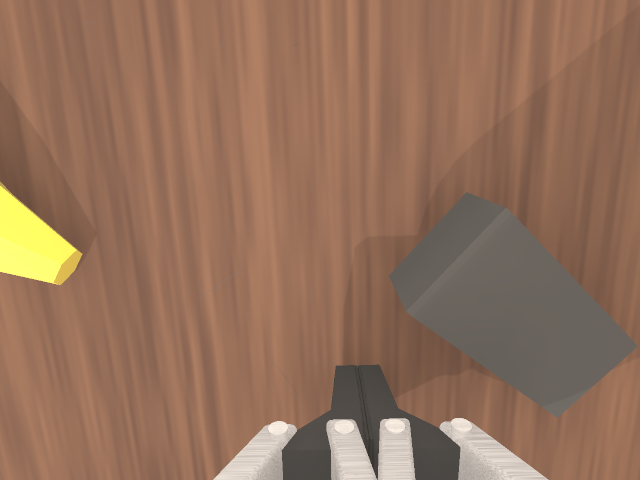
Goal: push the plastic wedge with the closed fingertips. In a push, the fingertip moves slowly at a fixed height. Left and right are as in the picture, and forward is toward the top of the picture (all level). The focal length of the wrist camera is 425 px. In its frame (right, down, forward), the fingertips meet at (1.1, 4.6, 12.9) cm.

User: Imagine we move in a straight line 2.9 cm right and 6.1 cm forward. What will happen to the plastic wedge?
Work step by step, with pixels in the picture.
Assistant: The push goes from (357, 391) to (471, 190).
In the picture, it goes mostly up.
The center of mass is at (502, 301). Projected to the push's height, it's at (495, 295).
The push's line passes left of the center of mass.
Pushing up, left of the center of mass, turns it clockwise.
Answer: It slides, and turns clockwise by about 60° (seen from above).

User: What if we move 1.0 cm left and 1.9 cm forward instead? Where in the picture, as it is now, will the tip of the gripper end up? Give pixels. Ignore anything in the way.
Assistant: (323, 335)

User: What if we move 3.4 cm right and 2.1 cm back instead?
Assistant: (464, 449)

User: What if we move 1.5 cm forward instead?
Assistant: (358, 346)

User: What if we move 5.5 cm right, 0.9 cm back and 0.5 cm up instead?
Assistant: (544, 428)

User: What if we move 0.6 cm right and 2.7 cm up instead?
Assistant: (392, 457)
